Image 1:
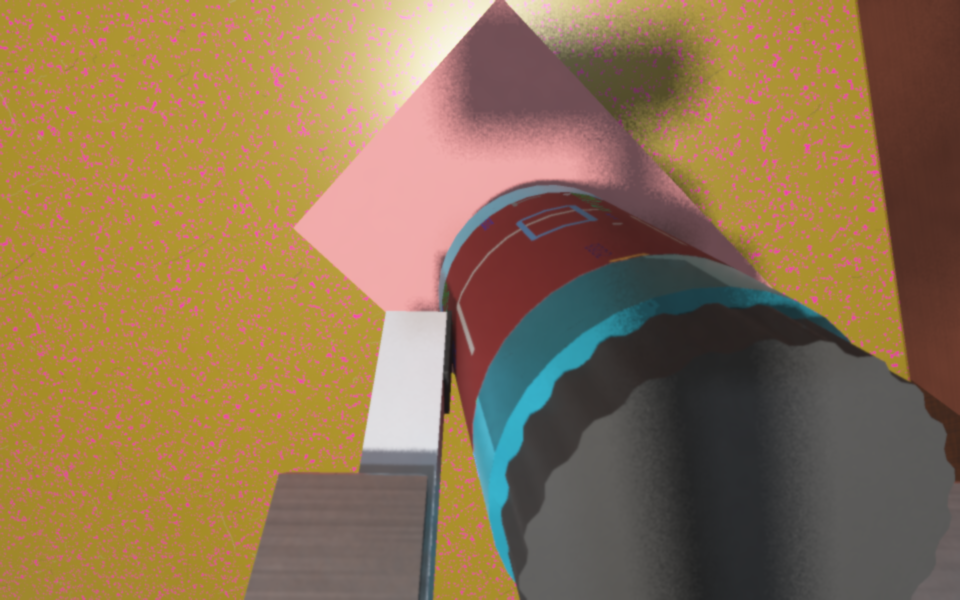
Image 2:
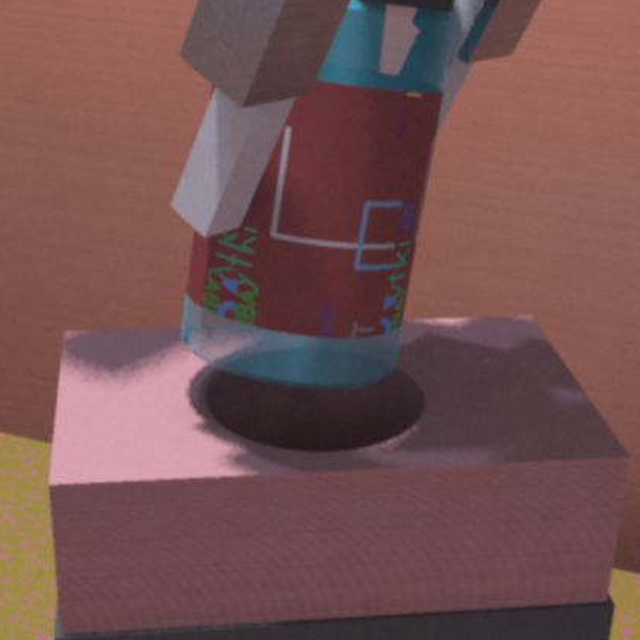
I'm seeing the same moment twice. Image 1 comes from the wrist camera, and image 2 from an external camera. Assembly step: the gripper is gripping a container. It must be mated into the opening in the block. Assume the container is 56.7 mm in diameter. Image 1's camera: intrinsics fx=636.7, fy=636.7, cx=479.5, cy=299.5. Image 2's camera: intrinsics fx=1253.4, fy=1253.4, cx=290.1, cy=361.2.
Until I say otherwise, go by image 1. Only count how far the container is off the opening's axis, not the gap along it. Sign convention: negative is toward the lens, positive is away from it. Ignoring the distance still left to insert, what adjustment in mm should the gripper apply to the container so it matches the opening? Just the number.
7
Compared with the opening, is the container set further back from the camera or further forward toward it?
Further forward
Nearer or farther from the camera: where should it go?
farther
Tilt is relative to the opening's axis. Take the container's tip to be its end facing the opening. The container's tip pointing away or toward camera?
toward
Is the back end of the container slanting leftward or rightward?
It slants rightward.
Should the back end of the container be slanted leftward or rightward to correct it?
It should be slanted leftward.
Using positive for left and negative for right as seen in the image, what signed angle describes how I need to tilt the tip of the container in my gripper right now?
-11°
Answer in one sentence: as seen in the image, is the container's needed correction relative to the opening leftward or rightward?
Its needed correction is rightward.
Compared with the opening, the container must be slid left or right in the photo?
Right
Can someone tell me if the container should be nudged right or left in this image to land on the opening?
It should be nudged right.
